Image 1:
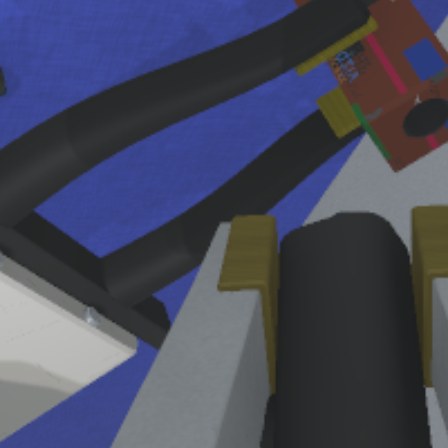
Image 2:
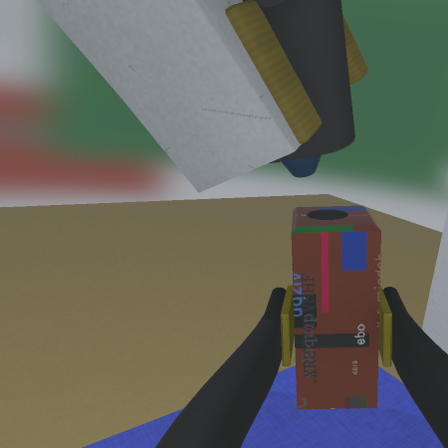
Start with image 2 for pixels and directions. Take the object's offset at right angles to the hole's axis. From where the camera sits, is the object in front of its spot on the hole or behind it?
in front

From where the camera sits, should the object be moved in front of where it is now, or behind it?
behind

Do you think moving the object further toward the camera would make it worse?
Yes

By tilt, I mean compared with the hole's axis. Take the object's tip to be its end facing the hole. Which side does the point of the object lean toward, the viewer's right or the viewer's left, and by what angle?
The viewer's right, 7°

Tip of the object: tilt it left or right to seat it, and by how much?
Left by 7°

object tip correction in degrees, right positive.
-7

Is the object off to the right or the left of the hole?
It's off to the left.

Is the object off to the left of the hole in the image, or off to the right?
It's off to the left.

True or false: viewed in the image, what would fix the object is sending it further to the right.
True

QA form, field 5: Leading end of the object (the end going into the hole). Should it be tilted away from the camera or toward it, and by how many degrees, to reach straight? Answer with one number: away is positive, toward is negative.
-17°

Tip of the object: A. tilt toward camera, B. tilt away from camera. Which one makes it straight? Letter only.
A
